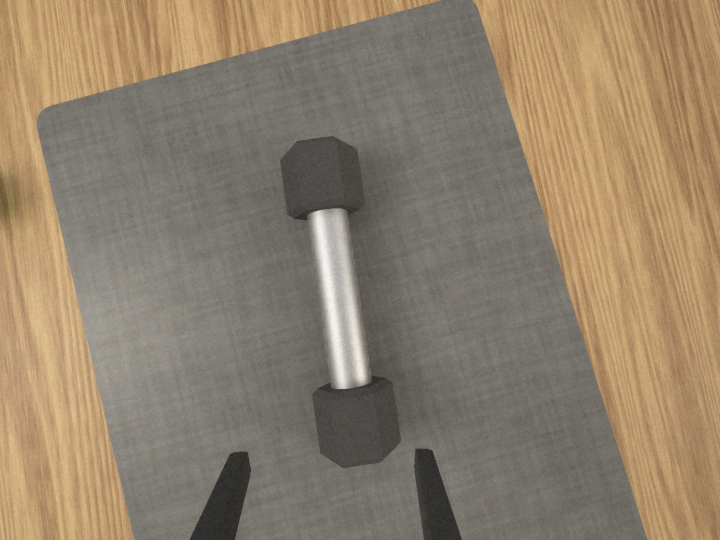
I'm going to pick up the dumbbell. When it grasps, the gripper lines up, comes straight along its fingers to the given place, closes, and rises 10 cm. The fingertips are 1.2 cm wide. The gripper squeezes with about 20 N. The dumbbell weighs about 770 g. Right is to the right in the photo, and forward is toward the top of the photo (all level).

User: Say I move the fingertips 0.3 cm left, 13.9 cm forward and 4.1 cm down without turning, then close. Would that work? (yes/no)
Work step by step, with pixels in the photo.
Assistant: Open fingertips: (272, 122) and (392, 121)
Their height above the table: 7.0 cm
Way in: clear.
Between the pads: nothing. They close 7.0 cm to the side of it.
Answer: no
